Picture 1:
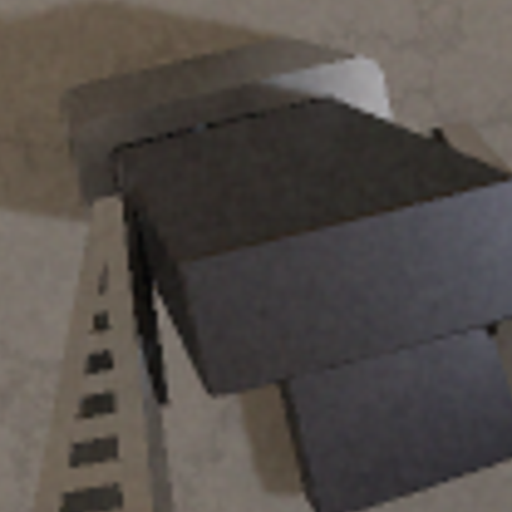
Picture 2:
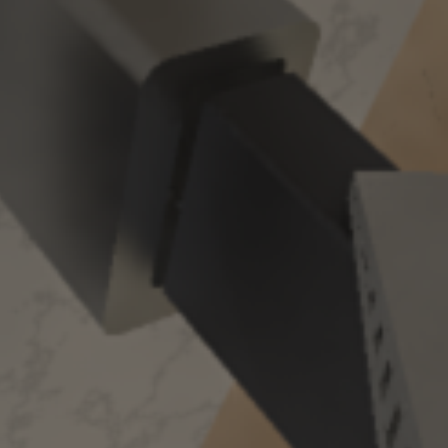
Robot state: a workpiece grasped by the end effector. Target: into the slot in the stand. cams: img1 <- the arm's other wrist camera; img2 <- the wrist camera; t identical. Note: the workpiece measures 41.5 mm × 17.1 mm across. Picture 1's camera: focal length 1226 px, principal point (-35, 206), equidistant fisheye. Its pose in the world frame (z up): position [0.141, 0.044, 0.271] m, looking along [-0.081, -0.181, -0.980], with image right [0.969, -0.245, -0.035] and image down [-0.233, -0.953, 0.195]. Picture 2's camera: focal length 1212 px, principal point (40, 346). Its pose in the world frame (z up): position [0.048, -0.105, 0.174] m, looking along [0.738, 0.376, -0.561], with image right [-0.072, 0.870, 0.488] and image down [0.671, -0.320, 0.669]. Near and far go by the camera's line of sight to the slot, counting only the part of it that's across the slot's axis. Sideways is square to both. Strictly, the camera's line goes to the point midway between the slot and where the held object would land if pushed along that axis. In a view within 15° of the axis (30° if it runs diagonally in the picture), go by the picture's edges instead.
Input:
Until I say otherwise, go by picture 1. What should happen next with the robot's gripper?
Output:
It's lined up and straight, so guide it straight in.
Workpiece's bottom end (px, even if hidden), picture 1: (236, 170)
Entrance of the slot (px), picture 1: (234, 169)
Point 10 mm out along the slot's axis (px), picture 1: (245, 179)
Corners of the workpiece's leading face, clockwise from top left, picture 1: (114, 153), (336, 99), (353, 187), (134, 241)
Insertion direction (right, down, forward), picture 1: [0.04, -0.19, 0.98]
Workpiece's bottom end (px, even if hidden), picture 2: (223, 188)
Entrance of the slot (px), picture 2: (214, 180)
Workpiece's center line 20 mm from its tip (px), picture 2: (299, 269)
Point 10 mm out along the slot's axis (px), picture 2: (251, 218)
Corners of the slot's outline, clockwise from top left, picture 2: (190, 84), (289, 55), (235, 260), (149, 291)
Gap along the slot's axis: 2.2 mm
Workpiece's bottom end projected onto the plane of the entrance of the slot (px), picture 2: (216, 180)
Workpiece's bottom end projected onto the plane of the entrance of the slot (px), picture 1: (234, 168)
